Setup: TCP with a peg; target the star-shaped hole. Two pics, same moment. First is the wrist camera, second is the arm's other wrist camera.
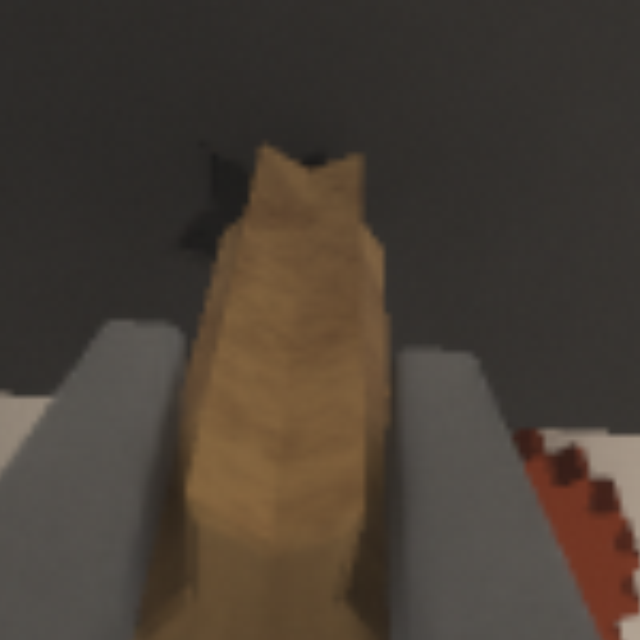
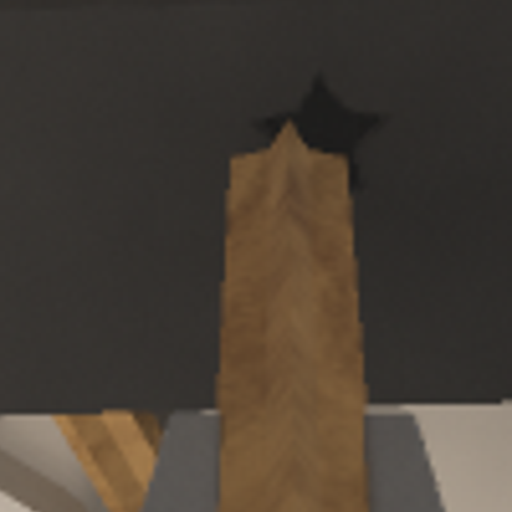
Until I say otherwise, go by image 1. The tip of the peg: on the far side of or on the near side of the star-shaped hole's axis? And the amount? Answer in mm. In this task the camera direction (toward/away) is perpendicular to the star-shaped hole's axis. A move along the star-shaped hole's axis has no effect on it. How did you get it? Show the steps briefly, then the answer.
Image 1: tip at [305, 214], star-shaped hole at [258, 227]
Image 2: tip at [288, 172], star-shaped hole at [321, 139]
Let g be the gap along the axis, d the offset away from image 1's camera, and s the offset to the right in image 1
s ≈ 3.9 mm
In image 1 it looks -1.8 mm out along the axis: 0.31 g + 0.95 d - 0.03 s = -1.8
In image 2 it looks 3.6 mm out along the axis: 0.38 g - 0.92 d - 0.08 s = 3.6
Solving: g = 3.4 mm, d = -2.9 mm
=> 2.9 mm to the near side
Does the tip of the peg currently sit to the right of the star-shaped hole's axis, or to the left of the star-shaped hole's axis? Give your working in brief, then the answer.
Tip at [305, 214], star-shaped hole at [258, 227]
Gap along the axis ≈ 3.4 mm
Pushed straight in, it lands at [306, 202]
Its miss has a component of 44.6 px right
Scale that way ≈ 11.49 px/mm
Offset = 44.6 / 11.49 = 3.9 mm
=> Right
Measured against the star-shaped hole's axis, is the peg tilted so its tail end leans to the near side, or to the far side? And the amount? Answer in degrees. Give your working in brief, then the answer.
If it were straight, the peg would be seen about 18° from end-on
It's seen about 14° from end-on
Its tail end leans 18 - 14 = 4° to the near side, so its tip points to the far side
=> 4° to the near side
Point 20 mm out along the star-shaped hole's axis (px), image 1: [246, 307]
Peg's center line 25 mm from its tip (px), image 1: [297, 296]
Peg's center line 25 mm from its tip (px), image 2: [289, 280]
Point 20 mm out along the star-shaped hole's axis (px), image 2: [324, 209]
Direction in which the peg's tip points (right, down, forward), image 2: [0.00, -0.52, 0.85]
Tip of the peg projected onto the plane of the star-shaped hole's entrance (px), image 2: [288, 160]
